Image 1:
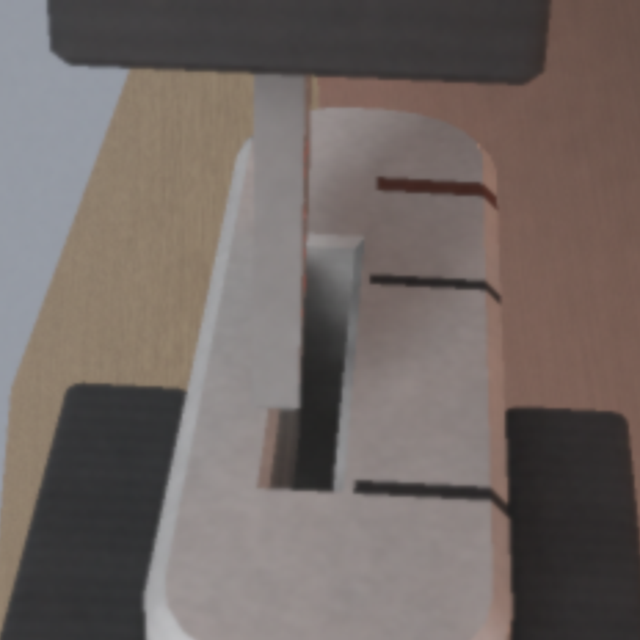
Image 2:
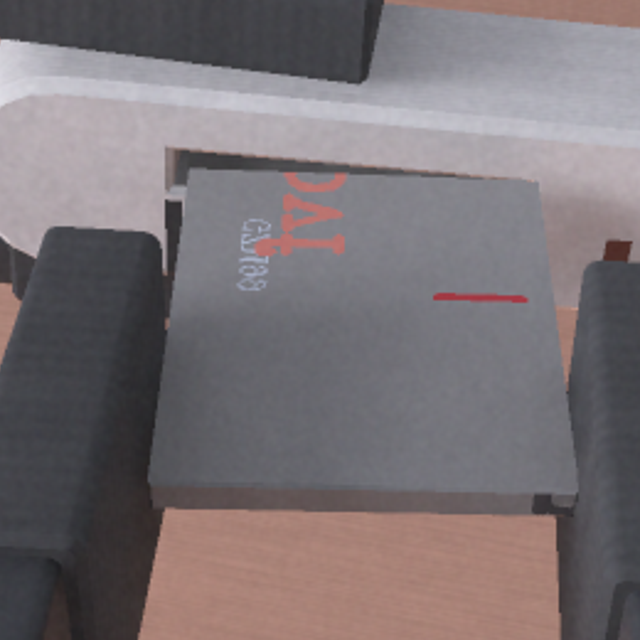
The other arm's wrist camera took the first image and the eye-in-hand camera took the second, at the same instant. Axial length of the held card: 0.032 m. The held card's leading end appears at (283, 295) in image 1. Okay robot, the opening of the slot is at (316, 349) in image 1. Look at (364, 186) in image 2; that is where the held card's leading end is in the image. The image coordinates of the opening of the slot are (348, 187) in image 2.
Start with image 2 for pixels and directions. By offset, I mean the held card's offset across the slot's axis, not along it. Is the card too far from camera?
No
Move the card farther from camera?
Yes
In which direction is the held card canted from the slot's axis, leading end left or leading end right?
left
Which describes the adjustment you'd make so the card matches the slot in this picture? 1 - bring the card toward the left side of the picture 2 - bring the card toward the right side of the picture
1
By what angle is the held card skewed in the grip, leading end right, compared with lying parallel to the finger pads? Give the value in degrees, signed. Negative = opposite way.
-3
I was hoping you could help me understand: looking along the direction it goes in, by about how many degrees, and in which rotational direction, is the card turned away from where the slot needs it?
2° counterclockwise
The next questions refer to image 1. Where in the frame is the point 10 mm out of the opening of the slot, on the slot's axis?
(320, 165)
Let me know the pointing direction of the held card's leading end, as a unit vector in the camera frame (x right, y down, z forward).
[-0.06, 0.81, 0.59]
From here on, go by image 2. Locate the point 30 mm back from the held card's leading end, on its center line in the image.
(365, 477)
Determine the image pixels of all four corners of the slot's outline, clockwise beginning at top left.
(172, 153), (525, 185), (519, 220), (172, 189)
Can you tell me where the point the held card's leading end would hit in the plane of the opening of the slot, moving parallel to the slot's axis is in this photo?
(366, 167)
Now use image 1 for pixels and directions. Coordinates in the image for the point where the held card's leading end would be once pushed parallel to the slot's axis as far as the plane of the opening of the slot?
(283, 337)
